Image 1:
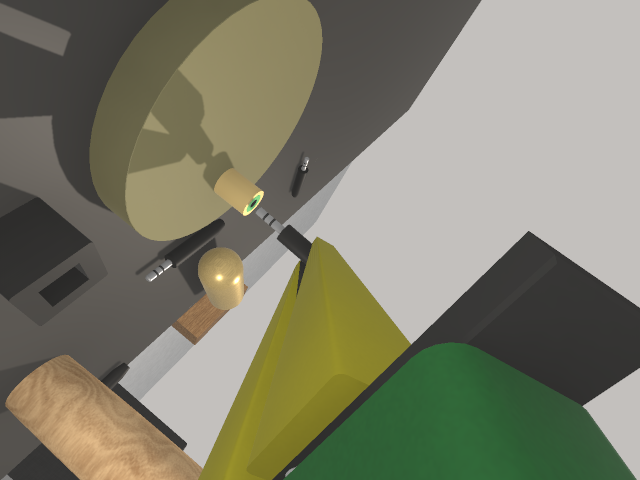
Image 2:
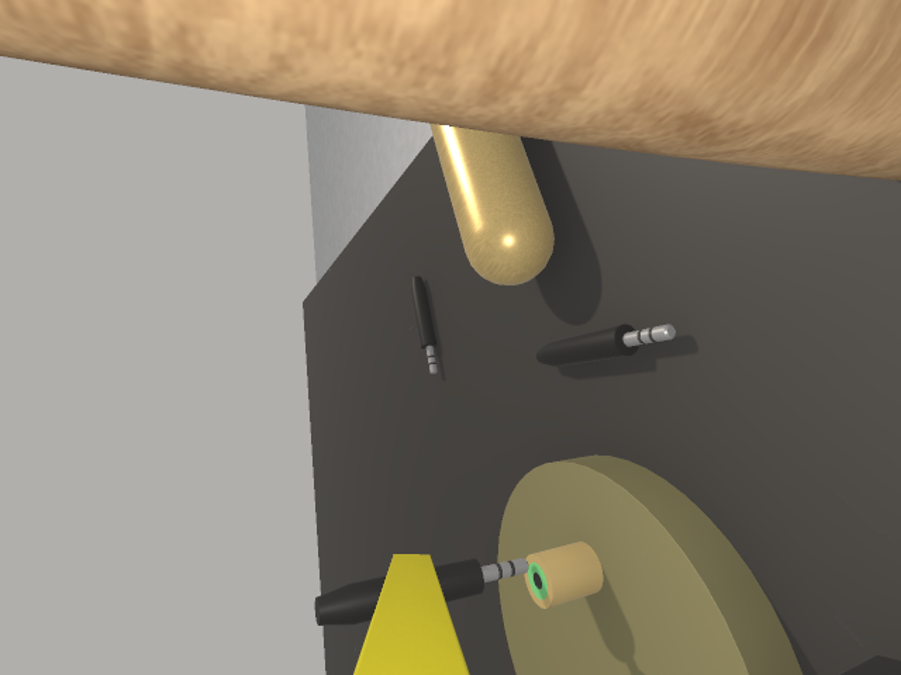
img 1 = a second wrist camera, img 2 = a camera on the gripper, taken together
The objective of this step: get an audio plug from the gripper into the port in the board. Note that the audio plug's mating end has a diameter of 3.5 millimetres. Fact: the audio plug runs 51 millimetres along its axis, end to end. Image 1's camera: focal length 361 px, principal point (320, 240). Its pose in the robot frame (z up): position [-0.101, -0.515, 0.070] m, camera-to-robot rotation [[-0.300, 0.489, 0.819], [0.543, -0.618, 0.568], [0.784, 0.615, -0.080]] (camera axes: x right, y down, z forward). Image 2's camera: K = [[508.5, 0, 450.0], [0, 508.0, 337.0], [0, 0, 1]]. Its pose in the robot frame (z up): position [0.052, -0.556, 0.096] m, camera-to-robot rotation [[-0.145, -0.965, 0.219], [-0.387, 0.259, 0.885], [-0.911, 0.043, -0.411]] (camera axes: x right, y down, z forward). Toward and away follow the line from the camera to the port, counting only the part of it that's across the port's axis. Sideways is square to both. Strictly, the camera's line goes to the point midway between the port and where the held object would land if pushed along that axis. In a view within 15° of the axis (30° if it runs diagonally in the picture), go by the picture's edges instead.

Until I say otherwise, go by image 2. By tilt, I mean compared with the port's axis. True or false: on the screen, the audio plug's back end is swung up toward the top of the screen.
True
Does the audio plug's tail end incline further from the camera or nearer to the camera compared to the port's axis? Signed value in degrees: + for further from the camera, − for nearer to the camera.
-2
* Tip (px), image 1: (257, 209)
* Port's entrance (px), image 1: (253, 203)
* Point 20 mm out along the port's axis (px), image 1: (292, 234)
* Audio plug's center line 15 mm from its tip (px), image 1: (285, 233)
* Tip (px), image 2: (526, 565)
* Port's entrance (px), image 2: (537, 580)
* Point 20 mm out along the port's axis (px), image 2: (464, 601)
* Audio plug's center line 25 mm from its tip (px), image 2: (433, 585)
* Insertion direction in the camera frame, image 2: [0.91, -0.04, 0.41]
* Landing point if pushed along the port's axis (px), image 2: (532, 563)
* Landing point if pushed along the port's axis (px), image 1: (254, 207)
